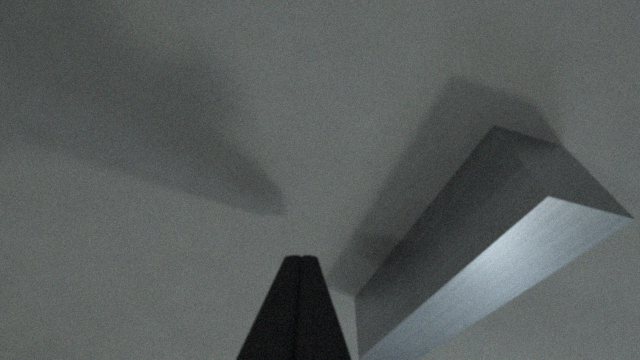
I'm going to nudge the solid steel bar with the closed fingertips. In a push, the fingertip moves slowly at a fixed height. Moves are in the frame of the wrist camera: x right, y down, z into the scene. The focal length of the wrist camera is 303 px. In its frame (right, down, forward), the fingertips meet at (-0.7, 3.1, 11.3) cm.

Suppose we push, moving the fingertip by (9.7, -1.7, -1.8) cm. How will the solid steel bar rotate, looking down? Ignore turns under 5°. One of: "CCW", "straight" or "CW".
CW
